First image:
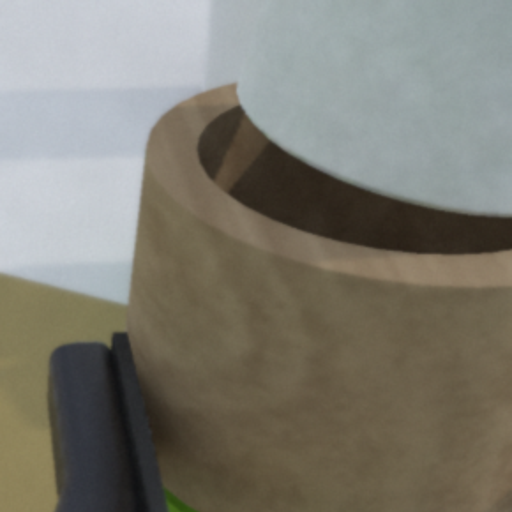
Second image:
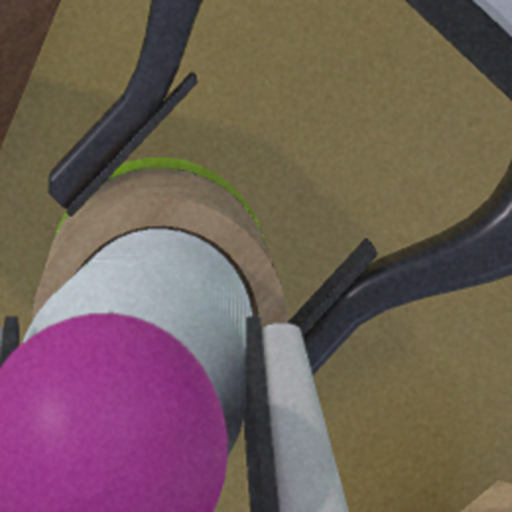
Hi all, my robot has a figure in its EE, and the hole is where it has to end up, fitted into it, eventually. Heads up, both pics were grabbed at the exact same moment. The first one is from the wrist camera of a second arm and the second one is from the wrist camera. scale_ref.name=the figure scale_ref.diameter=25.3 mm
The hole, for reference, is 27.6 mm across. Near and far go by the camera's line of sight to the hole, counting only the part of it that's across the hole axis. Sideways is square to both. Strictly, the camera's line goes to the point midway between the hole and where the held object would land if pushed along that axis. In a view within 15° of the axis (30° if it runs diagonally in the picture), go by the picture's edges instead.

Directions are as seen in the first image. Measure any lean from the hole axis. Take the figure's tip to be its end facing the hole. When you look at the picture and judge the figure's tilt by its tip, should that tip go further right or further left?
The tip should go further right.
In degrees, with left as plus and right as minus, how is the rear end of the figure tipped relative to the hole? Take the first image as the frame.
-7°
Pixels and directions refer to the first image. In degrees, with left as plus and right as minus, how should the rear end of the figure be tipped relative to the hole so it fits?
+7°
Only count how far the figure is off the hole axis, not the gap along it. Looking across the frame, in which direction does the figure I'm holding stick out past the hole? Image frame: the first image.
To the right.
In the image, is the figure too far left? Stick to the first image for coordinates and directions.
No
